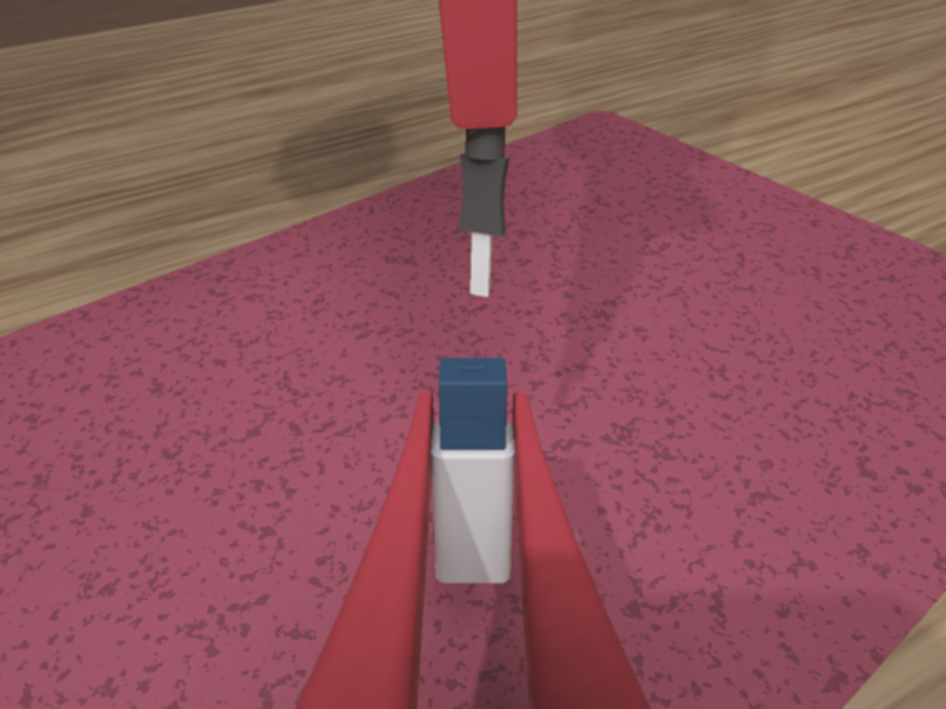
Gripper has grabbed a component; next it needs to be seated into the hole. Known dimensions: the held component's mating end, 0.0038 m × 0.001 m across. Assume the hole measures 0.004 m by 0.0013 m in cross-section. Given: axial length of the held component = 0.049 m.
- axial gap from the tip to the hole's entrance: 2.9 mm
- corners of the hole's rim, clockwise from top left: (461, 367), (484, 367), (484, 370), (461, 370)
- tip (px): (480, 294)
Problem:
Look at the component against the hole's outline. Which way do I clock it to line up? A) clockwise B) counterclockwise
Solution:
B
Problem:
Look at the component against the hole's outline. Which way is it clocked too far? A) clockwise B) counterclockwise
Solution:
A
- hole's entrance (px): (472, 369)
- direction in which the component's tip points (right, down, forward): [-0.03, 0.91, 0.42]
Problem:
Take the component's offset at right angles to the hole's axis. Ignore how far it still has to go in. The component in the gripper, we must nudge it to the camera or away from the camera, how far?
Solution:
To the camera, 25.8 mm.
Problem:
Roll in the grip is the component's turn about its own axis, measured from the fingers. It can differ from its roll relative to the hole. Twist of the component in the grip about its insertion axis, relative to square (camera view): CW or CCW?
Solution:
CW
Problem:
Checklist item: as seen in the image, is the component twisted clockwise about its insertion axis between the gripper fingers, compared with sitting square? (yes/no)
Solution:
Yes
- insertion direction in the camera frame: [0.00, 0.88, 0.48]
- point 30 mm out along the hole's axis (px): (472, 204)
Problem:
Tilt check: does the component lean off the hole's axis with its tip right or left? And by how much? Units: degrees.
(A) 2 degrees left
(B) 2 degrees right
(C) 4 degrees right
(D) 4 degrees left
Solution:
A
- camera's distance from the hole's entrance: 13.1 cm
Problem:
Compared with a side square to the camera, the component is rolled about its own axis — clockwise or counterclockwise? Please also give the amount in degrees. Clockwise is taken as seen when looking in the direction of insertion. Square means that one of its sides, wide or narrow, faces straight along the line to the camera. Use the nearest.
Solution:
Hard to tell from this view: probably between 44 degrees clockwise and 11 degrees clockwise. I'd look again from closer, or from another side.
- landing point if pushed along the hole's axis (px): (480, 307)
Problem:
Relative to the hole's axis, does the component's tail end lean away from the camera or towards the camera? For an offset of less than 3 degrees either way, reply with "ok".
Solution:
away
